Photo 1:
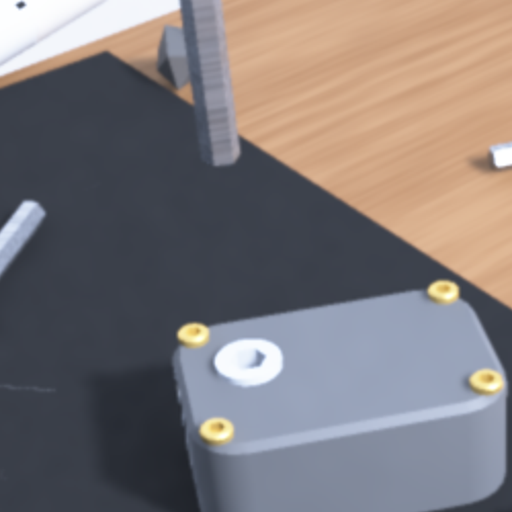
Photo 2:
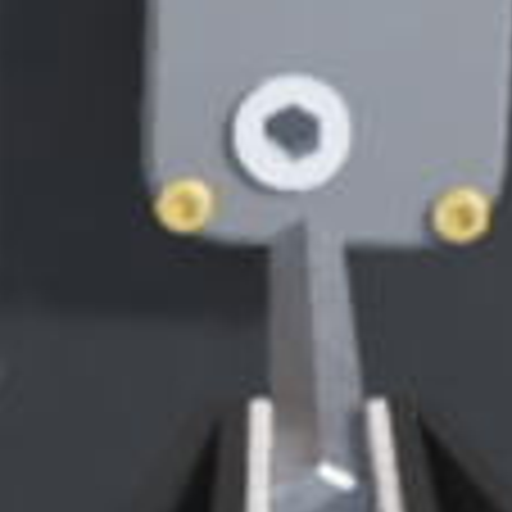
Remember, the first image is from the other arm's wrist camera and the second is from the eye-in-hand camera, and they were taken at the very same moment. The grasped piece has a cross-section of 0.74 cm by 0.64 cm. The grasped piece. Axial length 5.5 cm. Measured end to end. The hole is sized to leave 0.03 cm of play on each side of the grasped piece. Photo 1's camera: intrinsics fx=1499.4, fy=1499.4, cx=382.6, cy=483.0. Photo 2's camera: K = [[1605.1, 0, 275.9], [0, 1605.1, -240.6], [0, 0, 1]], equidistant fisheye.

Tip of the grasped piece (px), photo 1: [221, 158]
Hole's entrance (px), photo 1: [248, 358]
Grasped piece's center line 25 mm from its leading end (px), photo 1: [204, 32]
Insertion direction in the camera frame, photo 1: [0.05, 0.75, 0.66]
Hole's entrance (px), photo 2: [292, 134]
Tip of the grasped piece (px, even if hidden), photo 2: [305, 253]
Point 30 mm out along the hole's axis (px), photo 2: [295, 200]
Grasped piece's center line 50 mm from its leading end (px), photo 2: [319, 488]
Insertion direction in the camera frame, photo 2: [0.00, 0.00, 1.00]
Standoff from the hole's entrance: 47.4 mm
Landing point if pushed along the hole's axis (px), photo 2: [298, 135]
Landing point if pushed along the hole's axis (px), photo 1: [247, 361]

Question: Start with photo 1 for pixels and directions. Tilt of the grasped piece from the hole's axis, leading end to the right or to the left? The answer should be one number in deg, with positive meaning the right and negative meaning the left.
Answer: 0

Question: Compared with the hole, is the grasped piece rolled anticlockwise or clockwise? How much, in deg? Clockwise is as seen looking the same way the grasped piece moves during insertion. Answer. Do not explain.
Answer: Anticlockwise, 2°

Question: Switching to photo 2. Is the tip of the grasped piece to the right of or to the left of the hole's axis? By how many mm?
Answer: Right, 0.8 mm

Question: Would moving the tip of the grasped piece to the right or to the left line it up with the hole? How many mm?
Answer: Left, 0.8 mm
